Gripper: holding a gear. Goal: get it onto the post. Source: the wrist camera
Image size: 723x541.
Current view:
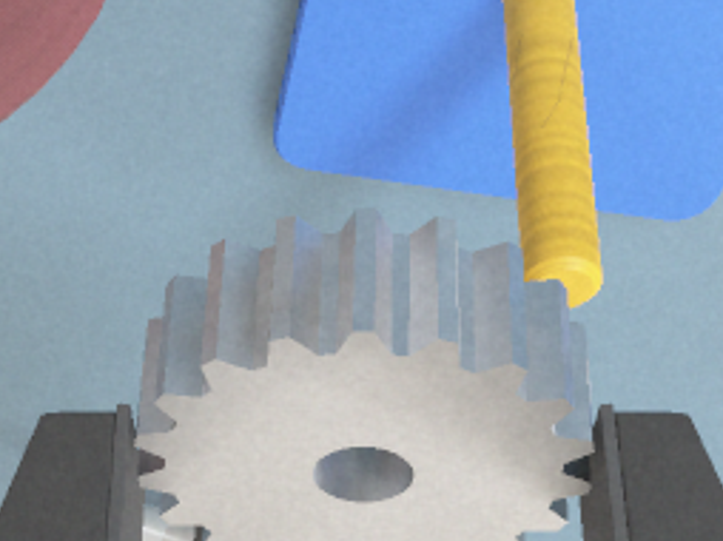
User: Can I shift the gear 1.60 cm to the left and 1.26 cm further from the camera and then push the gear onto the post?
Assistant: Not yet. That move goes the wrong way. Move the gear 1.60 cm to the right and 1.26 cm further from the camera. Then guide it straight on.
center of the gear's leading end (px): x=365, y=360
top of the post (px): x=563, y=290
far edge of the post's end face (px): x=562, y=309
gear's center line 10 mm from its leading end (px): x=363, y=471
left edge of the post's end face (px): x=532, y=291
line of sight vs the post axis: 51°
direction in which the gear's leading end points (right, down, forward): [0.03, -0.86, 0.50]
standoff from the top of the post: 1.60 cm
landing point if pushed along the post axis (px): x=364, y=201
